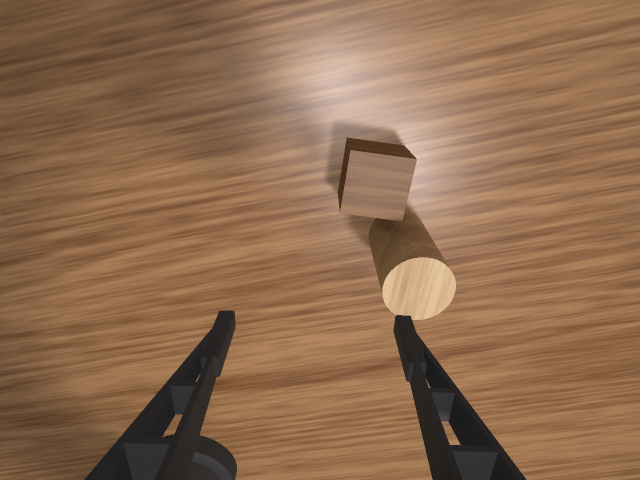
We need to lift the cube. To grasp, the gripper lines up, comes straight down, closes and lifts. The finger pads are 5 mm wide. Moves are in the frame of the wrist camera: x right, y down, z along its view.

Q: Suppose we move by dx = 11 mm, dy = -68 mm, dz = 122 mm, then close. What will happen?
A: A finger hits the cube on the way in.

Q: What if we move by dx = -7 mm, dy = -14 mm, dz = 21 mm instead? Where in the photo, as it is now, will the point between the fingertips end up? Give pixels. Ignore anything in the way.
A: (300, 279)

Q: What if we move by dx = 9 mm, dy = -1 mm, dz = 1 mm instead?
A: (338, 318)

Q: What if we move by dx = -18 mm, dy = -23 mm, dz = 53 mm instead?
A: (280, 254)

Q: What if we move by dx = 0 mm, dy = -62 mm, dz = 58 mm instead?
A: (316, 180)
